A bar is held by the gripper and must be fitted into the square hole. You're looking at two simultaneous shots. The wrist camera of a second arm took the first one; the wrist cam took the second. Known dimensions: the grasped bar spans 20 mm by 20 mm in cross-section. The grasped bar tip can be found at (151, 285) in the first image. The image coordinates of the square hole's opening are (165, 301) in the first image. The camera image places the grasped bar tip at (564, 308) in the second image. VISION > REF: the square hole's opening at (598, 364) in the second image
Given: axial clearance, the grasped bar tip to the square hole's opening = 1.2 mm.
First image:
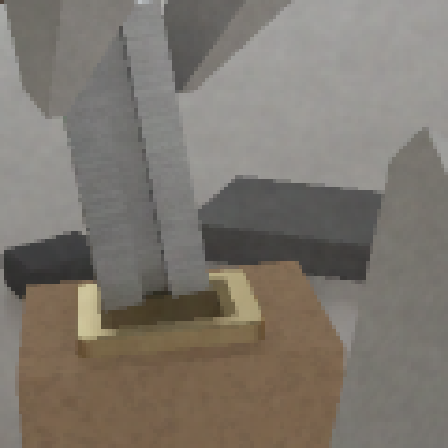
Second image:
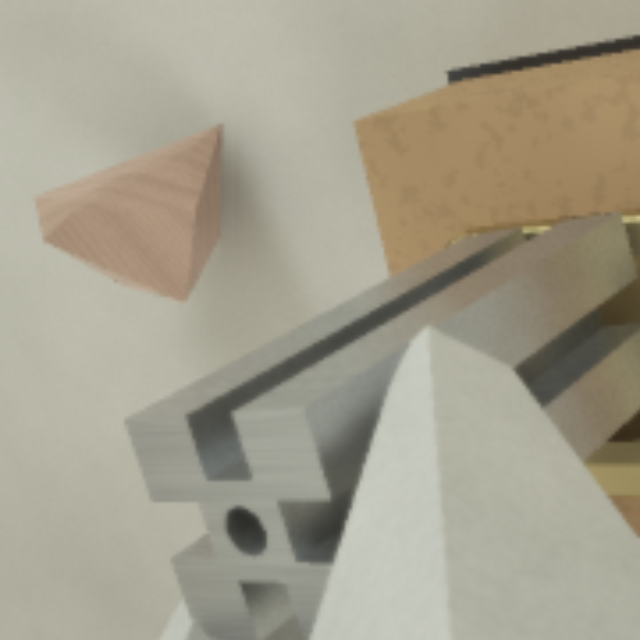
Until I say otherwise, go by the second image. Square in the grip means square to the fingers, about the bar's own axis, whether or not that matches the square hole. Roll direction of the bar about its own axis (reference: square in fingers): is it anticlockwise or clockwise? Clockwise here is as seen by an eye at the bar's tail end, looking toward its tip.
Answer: Clockwise

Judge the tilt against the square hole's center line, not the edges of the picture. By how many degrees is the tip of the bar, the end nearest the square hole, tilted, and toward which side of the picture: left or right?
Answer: 5.5° to the right

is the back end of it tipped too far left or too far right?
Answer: left

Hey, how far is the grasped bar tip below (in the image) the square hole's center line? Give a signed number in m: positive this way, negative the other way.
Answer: -0.0067
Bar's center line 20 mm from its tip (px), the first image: (133, 185)

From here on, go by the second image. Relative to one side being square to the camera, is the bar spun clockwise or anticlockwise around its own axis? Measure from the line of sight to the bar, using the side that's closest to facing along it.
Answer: Clockwise

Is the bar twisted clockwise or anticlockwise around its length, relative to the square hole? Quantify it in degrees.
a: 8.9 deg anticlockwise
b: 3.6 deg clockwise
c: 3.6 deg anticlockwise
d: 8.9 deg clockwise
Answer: c

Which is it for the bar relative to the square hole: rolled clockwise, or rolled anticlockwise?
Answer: Anticlockwise
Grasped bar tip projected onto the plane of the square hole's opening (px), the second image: (568, 304)
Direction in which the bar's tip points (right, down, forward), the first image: [0.15, 0.96, 0.24]
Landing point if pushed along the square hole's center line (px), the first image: (152, 291)
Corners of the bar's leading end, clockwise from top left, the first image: (95, 282), (195, 261), (210, 289), (104, 311)
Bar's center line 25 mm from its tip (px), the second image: (445, 391)
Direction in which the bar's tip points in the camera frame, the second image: [0.54, -0.29, 0.79]

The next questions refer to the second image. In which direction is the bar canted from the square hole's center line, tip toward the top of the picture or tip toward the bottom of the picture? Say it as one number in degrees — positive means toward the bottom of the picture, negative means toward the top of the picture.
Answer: -1.4

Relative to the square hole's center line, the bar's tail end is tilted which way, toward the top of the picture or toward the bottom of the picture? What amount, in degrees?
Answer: Down, 1.4 deg
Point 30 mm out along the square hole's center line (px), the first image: (153, 144)
